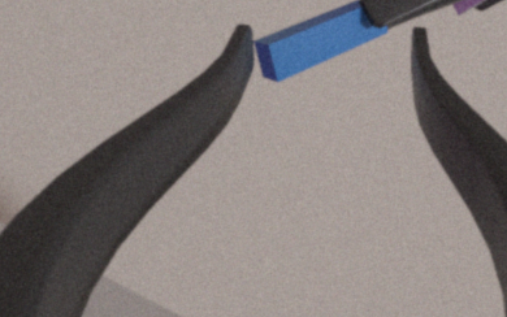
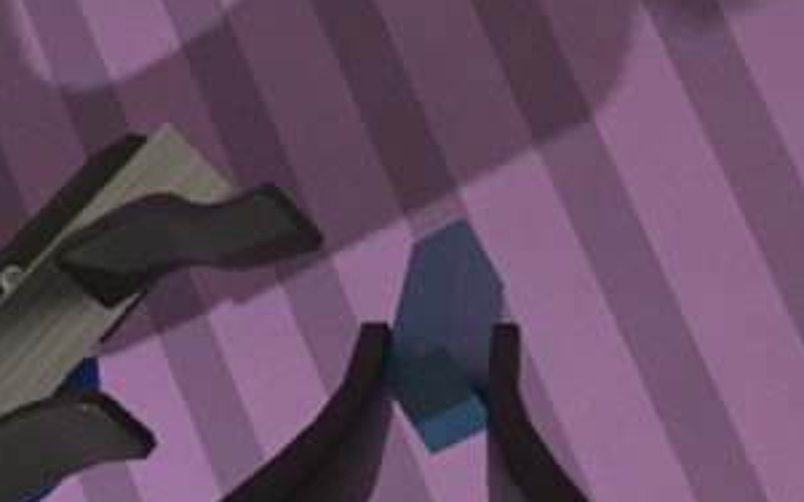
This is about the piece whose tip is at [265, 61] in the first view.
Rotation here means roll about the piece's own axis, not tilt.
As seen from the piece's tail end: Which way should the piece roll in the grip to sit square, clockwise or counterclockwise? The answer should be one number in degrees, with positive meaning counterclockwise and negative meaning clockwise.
-29
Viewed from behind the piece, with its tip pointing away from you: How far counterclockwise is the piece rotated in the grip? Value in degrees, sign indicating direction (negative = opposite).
+29
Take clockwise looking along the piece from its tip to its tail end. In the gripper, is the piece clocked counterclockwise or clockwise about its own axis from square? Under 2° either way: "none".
clockwise
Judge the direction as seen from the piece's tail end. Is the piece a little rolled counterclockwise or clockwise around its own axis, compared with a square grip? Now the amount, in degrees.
counterclockwise, 29°
